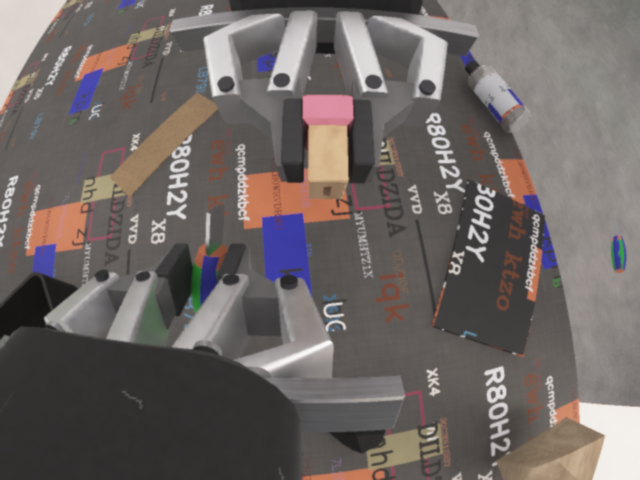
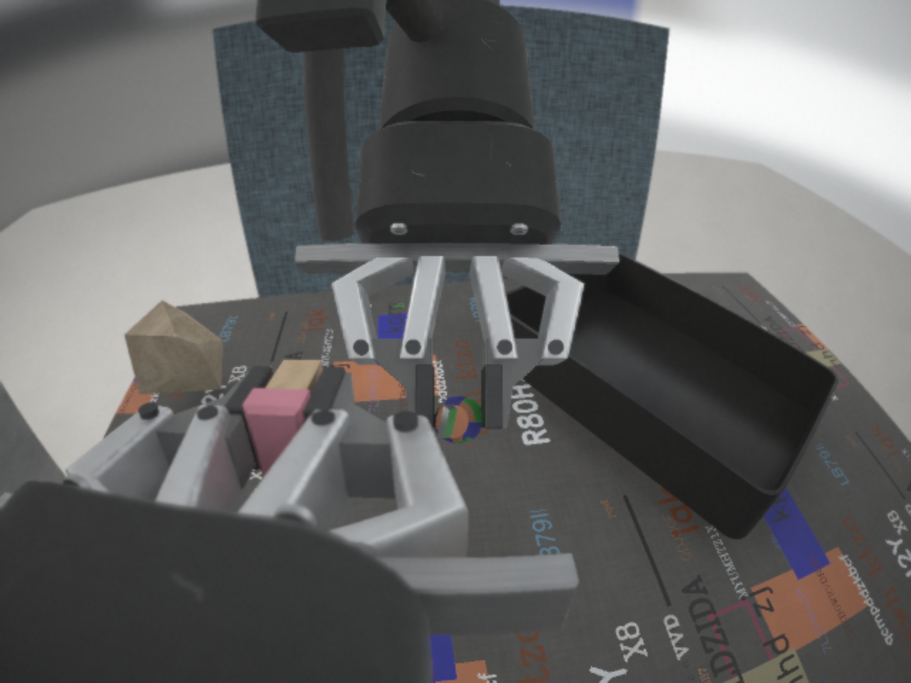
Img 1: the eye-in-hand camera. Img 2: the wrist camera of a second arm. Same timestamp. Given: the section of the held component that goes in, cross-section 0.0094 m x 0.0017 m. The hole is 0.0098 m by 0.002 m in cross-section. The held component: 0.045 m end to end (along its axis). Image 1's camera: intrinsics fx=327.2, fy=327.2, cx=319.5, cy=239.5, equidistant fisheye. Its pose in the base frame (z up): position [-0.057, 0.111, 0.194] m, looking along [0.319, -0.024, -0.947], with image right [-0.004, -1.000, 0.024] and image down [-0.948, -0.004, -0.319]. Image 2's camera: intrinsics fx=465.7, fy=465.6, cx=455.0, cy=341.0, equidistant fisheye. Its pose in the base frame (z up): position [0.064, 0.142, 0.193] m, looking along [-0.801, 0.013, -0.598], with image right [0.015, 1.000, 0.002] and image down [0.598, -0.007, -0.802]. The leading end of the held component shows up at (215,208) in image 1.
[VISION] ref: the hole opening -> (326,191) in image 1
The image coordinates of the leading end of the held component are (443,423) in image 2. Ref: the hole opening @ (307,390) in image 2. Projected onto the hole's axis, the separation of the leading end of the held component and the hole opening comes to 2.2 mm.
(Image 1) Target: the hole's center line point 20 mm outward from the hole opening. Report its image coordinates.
(327,268)

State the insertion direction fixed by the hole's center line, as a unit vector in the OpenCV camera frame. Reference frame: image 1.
[0.00, -0.99, 0.12]

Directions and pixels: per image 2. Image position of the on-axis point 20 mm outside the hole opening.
(326,354)

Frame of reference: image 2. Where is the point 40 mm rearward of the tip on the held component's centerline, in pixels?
(464,418)

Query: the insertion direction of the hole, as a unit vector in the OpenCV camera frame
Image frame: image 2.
[0.02, 0.43, -0.91]

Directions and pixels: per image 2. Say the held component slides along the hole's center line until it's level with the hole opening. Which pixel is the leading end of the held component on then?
(443,428)

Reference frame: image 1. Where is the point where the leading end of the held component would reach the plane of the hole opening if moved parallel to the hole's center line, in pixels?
(215,201)

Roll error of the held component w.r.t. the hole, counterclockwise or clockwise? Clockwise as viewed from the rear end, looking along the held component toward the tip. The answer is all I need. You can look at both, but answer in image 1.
counterclockwise

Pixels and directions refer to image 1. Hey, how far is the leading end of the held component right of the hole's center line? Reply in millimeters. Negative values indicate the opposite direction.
-31.2

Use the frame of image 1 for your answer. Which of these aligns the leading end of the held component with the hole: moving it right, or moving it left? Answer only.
right

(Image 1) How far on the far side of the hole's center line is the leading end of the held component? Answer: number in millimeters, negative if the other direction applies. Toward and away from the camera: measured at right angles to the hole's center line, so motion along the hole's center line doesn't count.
15.6

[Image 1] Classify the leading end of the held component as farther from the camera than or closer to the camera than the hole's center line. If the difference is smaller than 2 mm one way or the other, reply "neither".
farther

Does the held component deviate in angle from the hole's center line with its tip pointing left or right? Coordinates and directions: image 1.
right

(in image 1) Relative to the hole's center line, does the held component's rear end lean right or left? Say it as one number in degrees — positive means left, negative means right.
5

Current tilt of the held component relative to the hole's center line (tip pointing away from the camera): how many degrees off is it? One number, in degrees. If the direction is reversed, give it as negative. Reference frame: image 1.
-34

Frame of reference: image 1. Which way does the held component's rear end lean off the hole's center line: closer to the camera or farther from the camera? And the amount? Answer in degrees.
farther, 34°
